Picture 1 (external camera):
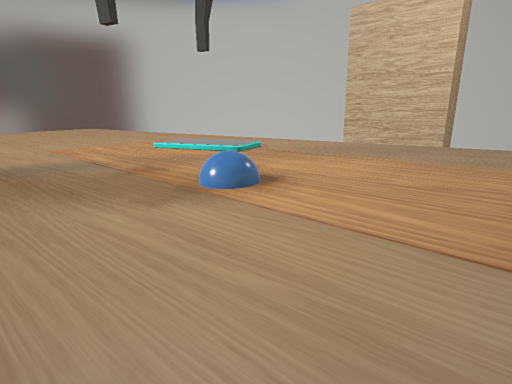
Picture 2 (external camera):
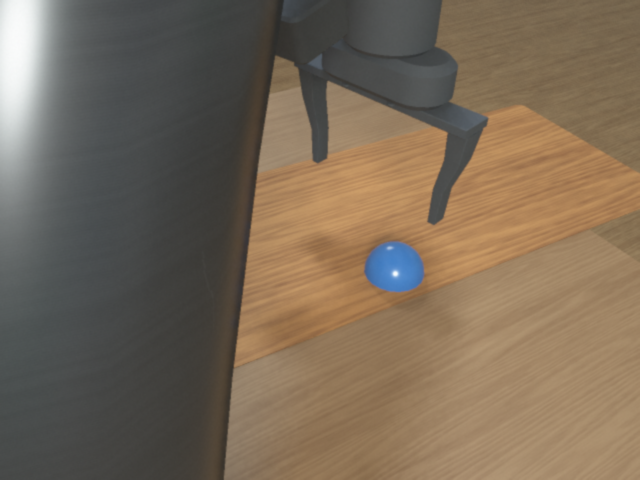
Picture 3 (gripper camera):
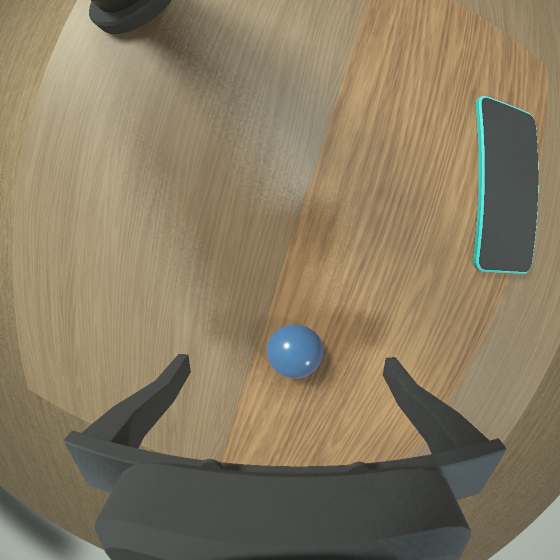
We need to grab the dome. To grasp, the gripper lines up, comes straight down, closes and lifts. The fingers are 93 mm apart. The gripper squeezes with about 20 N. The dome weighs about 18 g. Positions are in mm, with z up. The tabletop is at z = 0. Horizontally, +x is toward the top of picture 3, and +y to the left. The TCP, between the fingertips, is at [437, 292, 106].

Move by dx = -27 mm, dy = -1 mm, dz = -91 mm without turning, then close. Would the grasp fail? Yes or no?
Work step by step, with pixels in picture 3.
Open fingertips: [229, 335] and [347, 336]
Their height above the table: 14 mm
Way in: clear.
The fingers overlap it by 5 mm from their tips.
They only catch its edge, so the first finger pushes it aside.
Answer: Yes

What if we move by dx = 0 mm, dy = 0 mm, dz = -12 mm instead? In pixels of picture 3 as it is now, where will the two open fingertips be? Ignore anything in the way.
[196, 351] and [377, 354]

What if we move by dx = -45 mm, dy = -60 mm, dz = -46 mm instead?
[307, 388] and [433, 381]

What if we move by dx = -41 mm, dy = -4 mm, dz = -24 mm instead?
[217, 401] and [368, 402]

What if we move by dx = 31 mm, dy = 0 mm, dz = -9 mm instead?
[188, 297] and [386, 300]

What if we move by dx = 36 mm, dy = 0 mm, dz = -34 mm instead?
[202, 274] and [372, 277]

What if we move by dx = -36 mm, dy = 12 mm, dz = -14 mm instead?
[186, 402] and [347, 408]

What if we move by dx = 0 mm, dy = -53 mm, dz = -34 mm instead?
[298, 337] and [445, 333]

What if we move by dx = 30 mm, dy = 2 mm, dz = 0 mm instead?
[178, 305] and [389, 308]
